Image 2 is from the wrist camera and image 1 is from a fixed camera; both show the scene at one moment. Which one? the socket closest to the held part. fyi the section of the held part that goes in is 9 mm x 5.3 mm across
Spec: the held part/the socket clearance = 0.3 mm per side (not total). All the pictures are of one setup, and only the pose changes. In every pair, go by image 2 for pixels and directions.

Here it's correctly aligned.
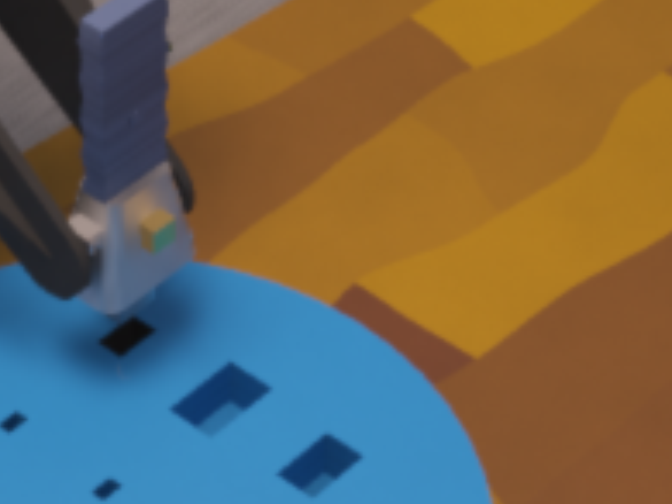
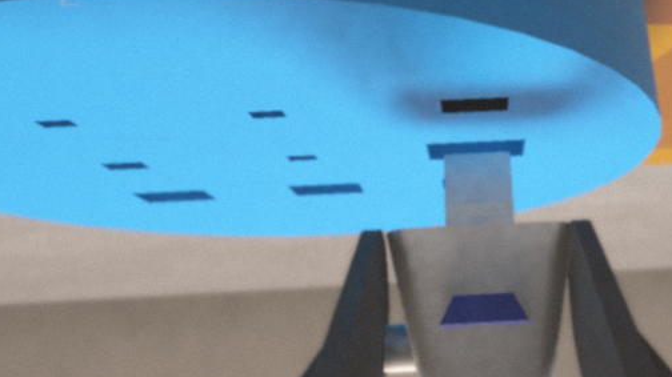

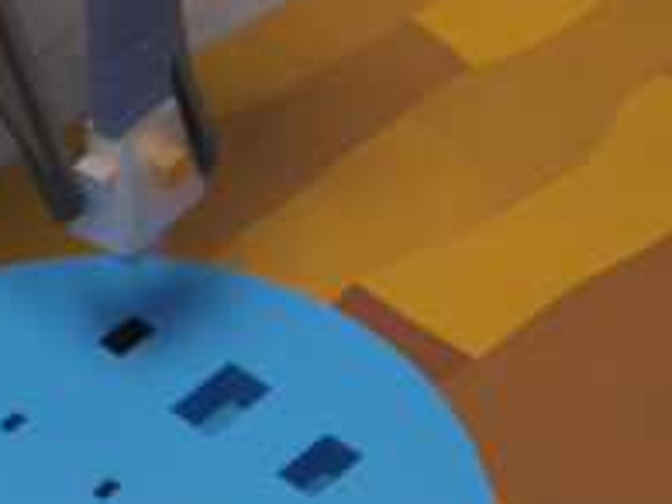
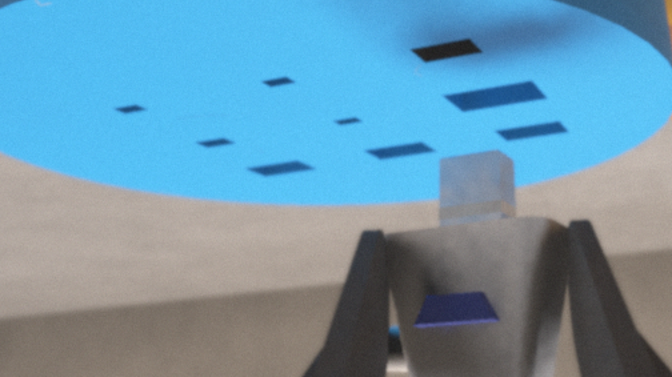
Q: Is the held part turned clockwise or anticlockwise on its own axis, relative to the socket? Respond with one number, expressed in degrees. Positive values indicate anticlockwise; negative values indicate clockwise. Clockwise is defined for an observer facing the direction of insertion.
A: 4

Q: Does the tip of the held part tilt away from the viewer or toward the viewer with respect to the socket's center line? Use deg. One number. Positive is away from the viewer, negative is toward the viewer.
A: 1

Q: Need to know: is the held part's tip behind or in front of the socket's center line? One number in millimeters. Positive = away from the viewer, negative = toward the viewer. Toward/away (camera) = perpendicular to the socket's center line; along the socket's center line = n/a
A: -2.9

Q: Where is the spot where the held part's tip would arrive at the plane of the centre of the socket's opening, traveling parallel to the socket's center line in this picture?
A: (471, 42)

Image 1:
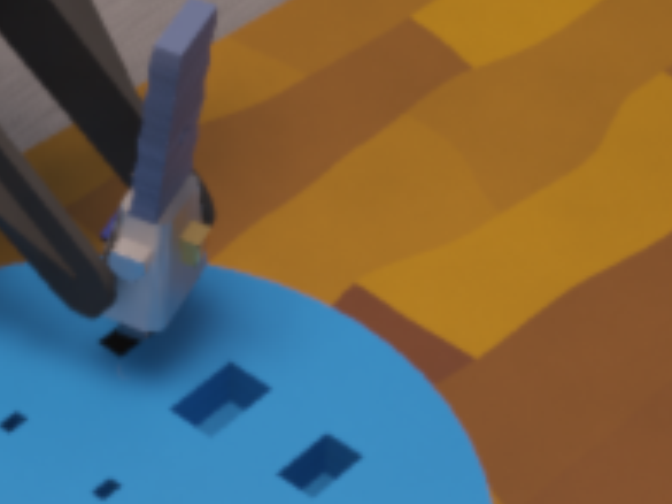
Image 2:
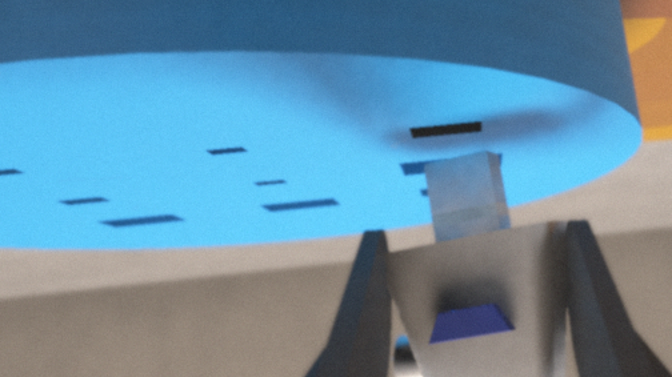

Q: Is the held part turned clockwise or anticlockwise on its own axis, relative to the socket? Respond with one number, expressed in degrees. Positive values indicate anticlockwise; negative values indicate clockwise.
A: 19

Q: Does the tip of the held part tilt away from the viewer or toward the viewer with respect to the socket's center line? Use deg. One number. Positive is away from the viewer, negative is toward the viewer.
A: -5

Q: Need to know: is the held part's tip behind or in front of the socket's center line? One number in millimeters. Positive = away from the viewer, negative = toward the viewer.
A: 1.8

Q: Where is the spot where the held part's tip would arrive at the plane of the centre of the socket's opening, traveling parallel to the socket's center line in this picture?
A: (458, 132)

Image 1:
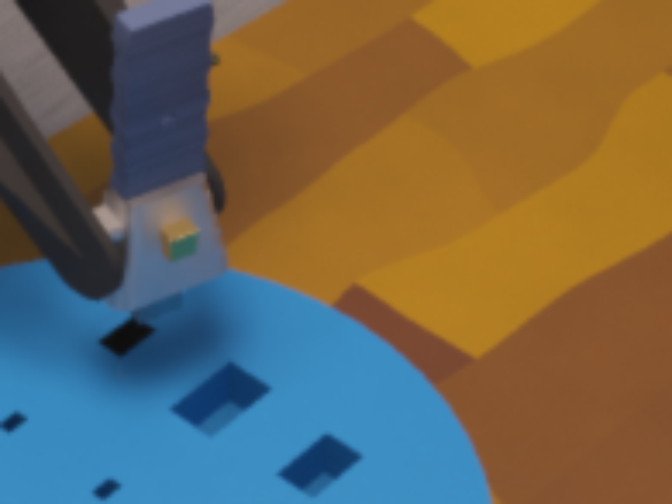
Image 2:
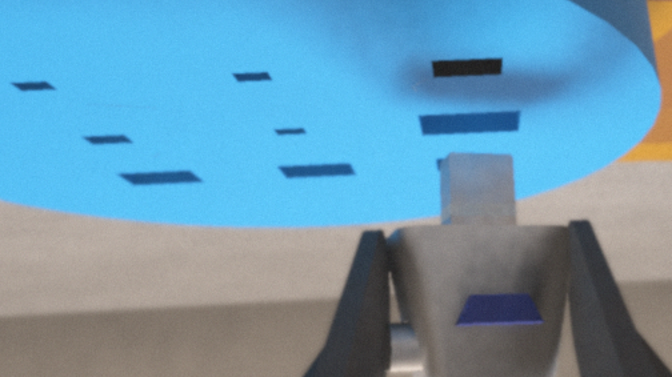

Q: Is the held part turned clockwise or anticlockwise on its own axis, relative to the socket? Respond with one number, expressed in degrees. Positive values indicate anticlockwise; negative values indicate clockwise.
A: -17

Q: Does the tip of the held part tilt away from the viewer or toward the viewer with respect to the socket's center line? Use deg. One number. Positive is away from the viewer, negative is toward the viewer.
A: -2

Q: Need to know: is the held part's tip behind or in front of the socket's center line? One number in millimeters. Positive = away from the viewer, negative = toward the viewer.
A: 6.0

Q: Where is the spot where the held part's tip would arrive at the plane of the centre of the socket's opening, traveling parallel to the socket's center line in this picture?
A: (472, 84)

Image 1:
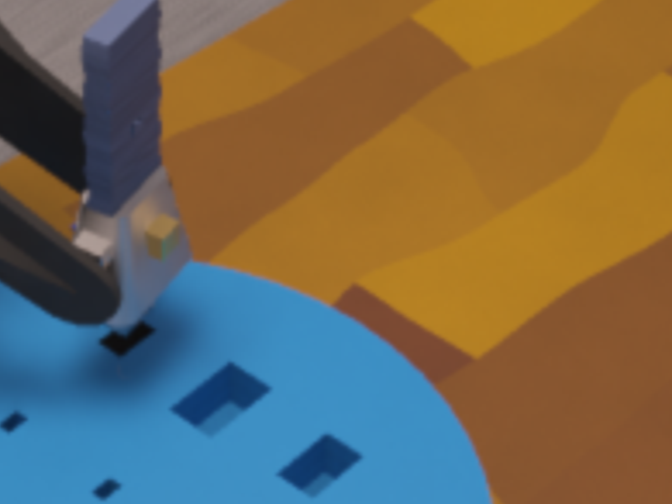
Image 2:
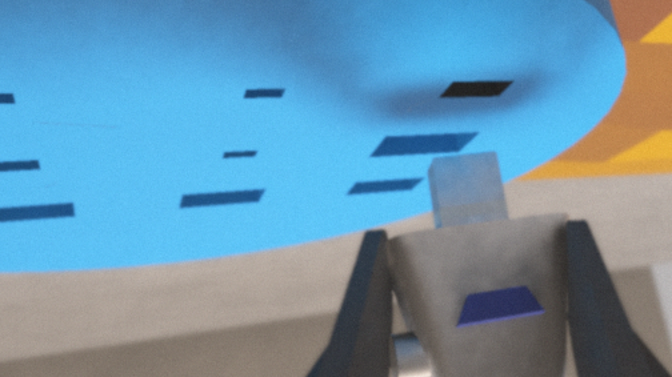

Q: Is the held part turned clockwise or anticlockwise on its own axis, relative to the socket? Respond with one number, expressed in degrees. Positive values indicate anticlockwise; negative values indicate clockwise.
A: 11

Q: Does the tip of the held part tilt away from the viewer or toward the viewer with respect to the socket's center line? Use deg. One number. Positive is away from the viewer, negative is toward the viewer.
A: 0

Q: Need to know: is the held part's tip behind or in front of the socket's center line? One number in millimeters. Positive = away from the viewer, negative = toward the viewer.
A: 1.4

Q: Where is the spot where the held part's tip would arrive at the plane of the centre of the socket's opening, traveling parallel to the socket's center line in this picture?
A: (450, 97)
